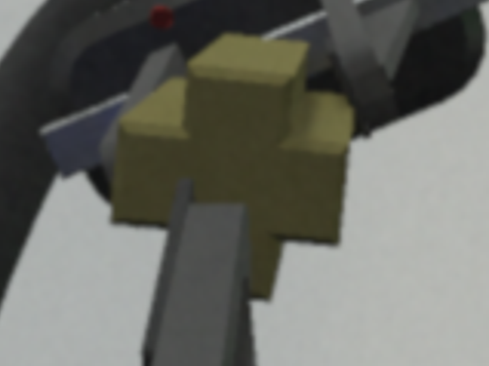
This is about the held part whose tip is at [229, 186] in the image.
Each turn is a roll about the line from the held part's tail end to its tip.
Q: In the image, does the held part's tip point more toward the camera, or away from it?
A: toward
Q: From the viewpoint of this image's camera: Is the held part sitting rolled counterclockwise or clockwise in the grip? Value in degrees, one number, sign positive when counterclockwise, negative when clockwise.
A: -29
